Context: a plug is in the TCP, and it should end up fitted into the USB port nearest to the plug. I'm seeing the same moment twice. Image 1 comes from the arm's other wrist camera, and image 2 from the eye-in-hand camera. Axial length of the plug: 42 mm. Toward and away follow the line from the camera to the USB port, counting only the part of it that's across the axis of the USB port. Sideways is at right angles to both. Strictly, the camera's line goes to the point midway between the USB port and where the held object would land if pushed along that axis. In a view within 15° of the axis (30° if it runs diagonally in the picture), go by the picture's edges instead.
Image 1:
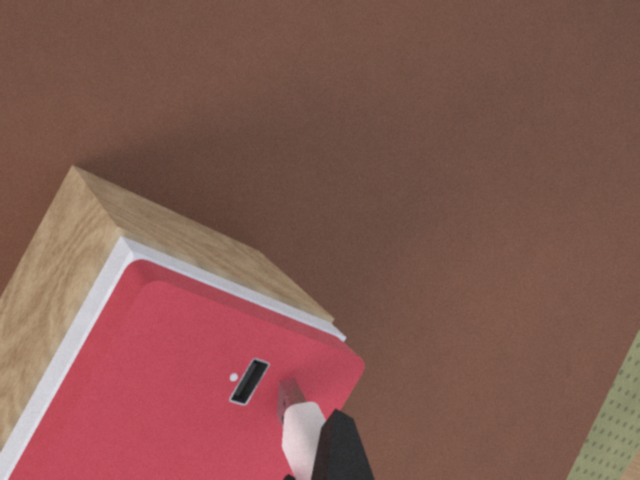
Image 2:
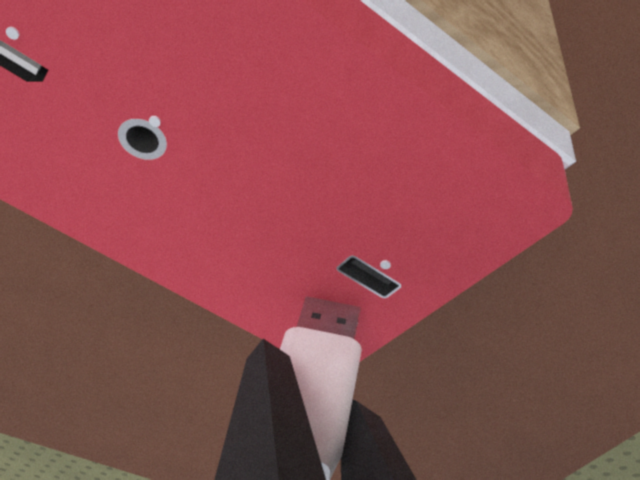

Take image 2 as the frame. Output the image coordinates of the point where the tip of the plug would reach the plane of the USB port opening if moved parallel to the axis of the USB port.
(332, 304)
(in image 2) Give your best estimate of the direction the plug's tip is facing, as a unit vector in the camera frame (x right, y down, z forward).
[0.19, -0.57, 0.80]
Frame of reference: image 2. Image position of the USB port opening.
(368, 277)
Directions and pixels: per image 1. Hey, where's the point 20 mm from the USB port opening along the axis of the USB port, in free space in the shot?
(283, 425)
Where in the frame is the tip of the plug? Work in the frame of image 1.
(285, 396)
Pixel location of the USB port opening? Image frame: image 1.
(249, 381)
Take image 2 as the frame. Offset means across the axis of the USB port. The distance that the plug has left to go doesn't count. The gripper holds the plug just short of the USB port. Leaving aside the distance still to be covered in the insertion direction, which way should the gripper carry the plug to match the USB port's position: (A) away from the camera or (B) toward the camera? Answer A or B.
B
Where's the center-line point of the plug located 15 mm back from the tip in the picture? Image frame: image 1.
(303, 433)
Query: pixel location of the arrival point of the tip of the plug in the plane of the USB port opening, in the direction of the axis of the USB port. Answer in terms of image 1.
(283, 393)
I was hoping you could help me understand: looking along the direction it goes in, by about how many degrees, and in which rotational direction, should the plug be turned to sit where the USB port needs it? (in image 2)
31° clockwise
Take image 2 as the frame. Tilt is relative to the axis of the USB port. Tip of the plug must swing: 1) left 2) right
1
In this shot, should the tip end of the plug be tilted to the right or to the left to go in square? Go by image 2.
It should be tilted to the left.
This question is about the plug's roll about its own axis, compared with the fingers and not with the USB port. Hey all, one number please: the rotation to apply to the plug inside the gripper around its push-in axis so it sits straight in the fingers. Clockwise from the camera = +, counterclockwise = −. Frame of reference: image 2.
31°
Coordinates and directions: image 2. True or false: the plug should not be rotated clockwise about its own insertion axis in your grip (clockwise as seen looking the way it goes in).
False
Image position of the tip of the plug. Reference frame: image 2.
(332, 308)
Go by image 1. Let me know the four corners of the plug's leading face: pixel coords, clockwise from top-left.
(278, 379), (295, 377), (292, 412), (276, 415)
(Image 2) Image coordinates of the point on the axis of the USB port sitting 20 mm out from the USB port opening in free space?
(361, 356)
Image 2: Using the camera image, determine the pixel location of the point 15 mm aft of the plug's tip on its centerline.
(319, 357)
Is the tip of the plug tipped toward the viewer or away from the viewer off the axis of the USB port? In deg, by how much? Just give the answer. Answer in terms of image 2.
9° away
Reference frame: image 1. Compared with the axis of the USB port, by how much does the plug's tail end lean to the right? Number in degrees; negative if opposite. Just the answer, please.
-10
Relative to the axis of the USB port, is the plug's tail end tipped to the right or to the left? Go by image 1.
left
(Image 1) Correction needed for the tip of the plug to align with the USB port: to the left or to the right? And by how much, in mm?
5.0 mm left
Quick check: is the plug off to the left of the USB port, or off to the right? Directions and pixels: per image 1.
It's off to the right.
